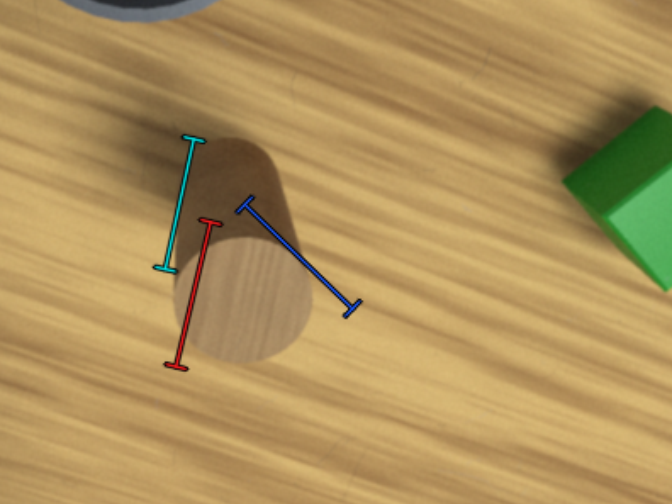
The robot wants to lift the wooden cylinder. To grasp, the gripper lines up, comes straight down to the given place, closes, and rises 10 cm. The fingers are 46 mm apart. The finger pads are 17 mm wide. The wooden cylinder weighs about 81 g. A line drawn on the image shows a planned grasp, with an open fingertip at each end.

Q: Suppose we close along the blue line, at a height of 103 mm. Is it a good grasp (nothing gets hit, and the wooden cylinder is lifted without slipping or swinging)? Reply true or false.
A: false
